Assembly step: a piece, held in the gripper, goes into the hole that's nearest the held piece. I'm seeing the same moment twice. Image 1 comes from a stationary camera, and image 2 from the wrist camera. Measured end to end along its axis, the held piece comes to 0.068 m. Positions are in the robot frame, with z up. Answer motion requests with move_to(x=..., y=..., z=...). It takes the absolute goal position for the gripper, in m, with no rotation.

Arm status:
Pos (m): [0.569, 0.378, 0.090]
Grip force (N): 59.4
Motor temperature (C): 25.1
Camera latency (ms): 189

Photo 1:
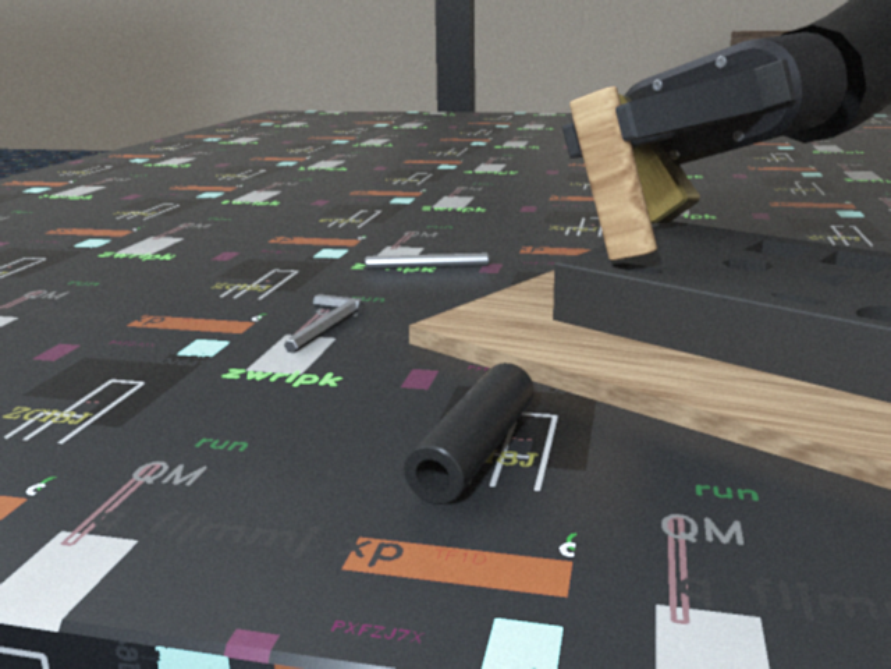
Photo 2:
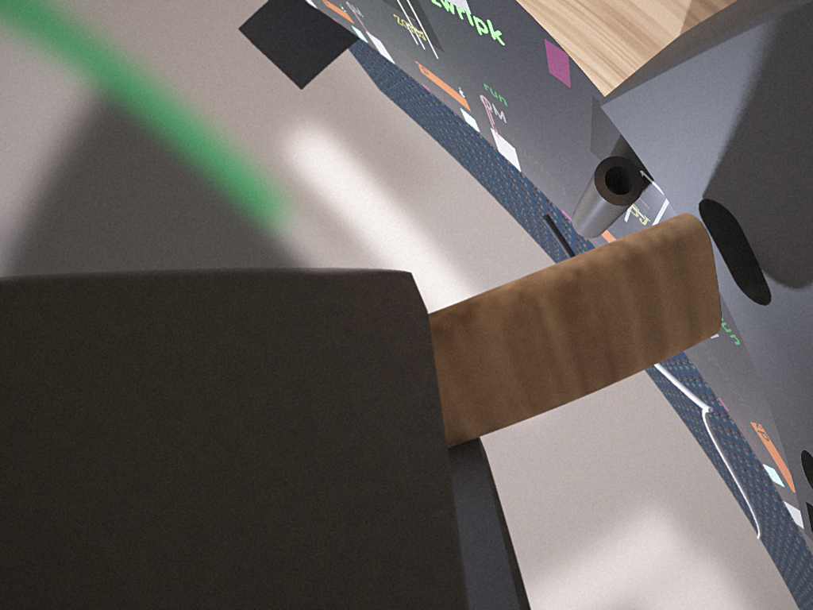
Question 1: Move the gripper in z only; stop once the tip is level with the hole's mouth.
move_to(x=0.569, y=0.378, z=0.084)
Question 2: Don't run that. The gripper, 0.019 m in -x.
move_to(x=0.550, y=0.378, z=0.090)
